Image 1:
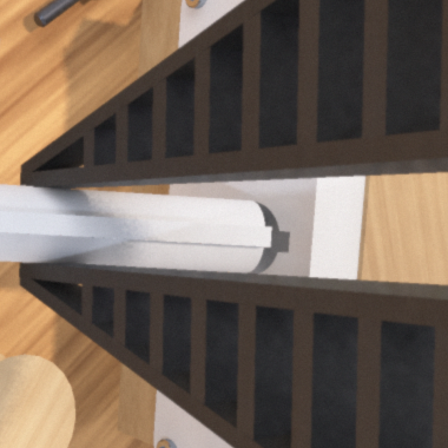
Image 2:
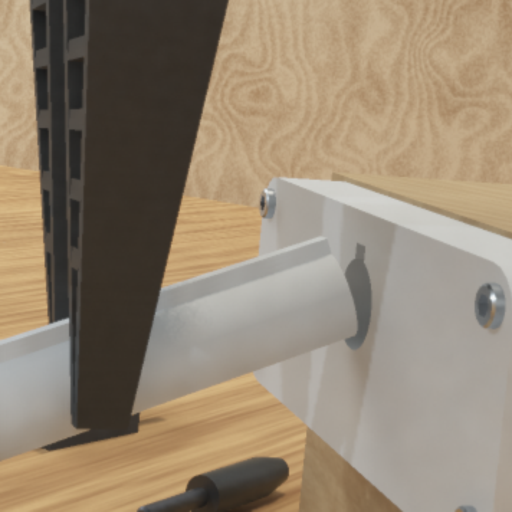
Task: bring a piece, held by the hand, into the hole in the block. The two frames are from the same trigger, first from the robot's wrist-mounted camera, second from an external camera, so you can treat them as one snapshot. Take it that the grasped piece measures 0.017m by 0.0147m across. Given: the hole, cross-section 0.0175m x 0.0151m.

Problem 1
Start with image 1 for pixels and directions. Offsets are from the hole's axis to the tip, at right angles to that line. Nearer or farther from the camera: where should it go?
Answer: farther
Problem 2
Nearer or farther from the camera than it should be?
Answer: nearer
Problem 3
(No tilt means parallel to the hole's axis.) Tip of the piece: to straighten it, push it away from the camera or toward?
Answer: Away
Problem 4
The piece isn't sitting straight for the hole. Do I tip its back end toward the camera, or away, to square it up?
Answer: Toward
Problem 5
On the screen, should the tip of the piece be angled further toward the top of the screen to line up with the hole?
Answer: Yes
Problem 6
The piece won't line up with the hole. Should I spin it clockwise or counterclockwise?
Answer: Spin it 4° clockwise.
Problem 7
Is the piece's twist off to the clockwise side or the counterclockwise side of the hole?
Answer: counterclockwise
